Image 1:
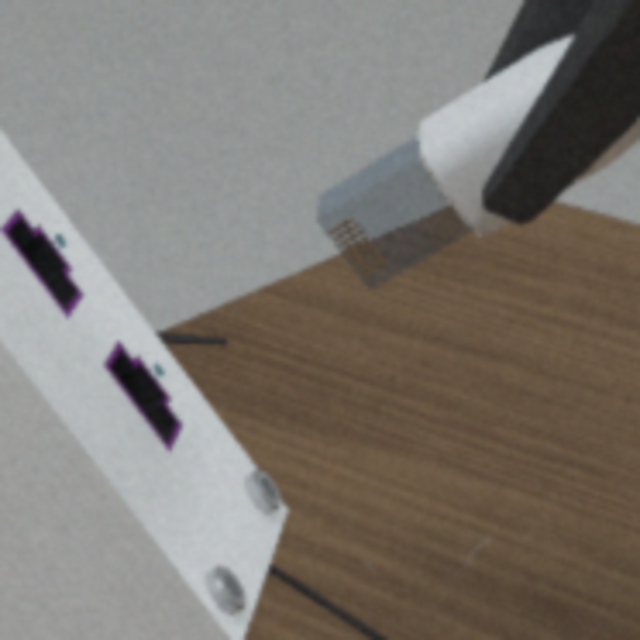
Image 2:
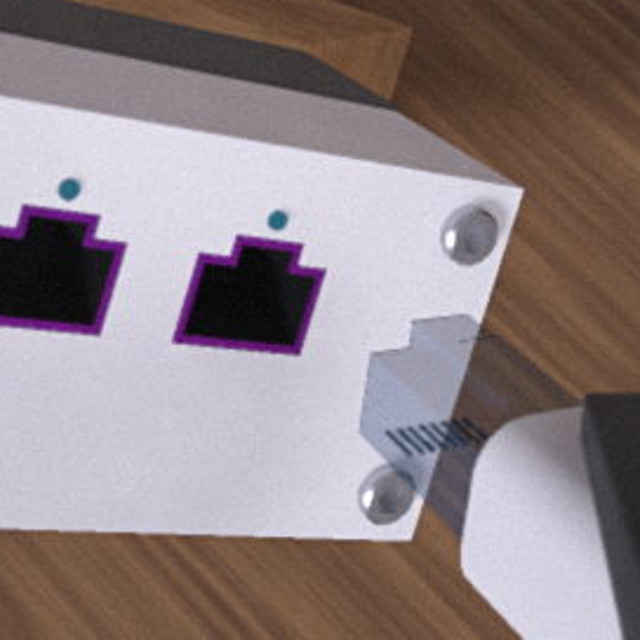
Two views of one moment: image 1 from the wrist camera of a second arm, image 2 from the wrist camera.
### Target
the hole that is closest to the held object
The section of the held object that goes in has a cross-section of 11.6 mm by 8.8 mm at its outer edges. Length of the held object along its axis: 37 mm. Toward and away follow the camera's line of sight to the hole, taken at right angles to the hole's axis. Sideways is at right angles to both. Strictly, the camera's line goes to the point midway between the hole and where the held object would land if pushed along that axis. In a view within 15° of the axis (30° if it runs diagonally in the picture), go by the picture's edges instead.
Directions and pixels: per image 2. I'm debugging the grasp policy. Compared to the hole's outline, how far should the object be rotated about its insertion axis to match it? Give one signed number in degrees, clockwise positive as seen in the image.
12°

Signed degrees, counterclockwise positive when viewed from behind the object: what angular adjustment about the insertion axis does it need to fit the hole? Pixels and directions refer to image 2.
-12

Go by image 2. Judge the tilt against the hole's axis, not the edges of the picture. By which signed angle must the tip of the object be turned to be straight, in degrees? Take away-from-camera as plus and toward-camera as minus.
+2°

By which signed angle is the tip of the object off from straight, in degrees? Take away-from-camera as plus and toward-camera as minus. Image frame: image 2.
-2°
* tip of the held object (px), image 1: [343, 243]
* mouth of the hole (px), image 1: [143, 395]
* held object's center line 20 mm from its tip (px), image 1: [486, 158]
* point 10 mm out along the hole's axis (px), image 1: [206, 355]
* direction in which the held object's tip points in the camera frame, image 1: [-0.75, 0.46, 0.48]
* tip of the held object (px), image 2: [428, 381]
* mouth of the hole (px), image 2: [250, 305]
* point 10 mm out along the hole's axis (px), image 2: [297, 352]
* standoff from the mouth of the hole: 30.2 mm
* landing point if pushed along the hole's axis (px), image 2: [261, 232]
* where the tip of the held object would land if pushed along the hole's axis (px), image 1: [149, 367]

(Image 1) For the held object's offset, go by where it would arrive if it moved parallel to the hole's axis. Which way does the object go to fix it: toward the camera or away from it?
Toward the camera, 6.8 mm.

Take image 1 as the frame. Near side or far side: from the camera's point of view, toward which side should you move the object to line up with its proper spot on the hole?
Near side

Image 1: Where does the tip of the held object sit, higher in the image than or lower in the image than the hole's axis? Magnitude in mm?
higher, 2.6 mm

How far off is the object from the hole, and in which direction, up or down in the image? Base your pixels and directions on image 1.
2.6 mm up
